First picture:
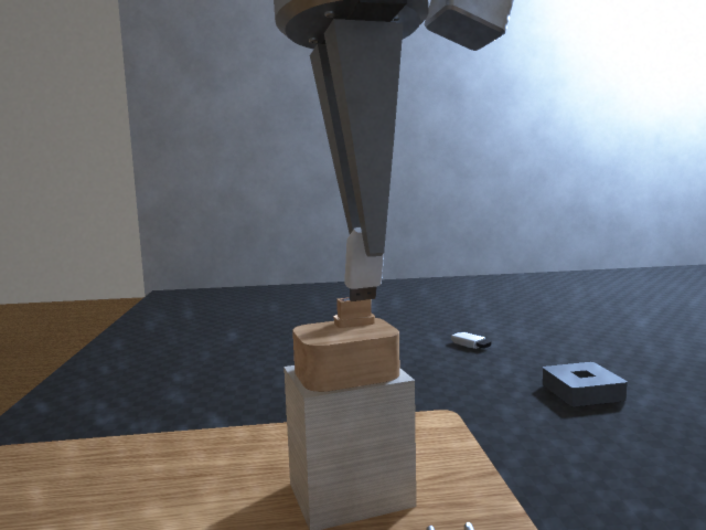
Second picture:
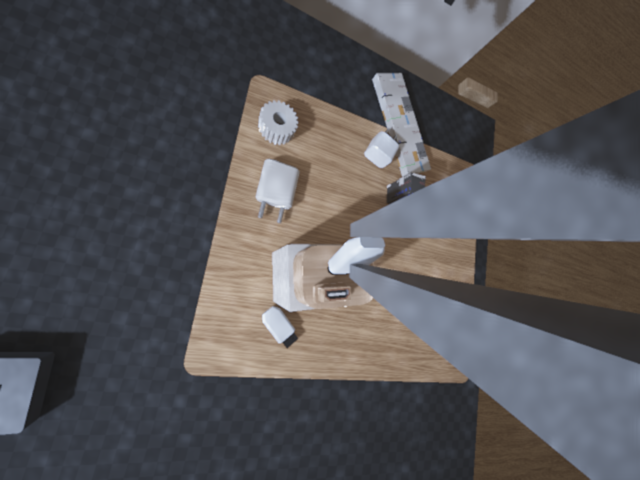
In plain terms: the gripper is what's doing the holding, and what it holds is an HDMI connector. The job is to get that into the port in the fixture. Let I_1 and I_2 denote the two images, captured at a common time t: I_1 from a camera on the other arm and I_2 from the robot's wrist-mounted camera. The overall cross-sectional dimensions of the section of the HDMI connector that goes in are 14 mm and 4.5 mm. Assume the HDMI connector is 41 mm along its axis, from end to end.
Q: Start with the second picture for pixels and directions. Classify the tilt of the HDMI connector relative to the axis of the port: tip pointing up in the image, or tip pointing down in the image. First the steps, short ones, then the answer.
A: Tip at [338, 271]
30 mm back along its center line: [361, 251]
If it were straight, that would be at [363, 270]
The difference has a component of 19.1 px up in the image
At about 2.05 px/mm, that's 19.1 / 2.05 = 9.3 mm
Its tail end leans asin(9.3 / 30) = 18° that way, so its tip points down in the image
So: down
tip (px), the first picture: [361, 298]
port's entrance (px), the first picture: [353, 298]
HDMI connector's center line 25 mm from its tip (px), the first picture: [364, 256]
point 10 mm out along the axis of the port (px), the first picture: [353, 281]
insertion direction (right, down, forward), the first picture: [0.03, 0.99, 0.16]
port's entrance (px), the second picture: [337, 294]
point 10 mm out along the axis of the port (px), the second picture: [344, 295]
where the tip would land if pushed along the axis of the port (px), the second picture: [336, 271]
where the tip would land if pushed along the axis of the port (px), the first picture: [362, 304]

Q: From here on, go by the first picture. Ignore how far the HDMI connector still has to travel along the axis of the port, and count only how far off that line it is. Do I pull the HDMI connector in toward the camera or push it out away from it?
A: Push it out away from the camera, 13.1 mm.

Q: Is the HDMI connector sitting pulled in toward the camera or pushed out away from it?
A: Pulled in toward the camera, 13.1 mm.
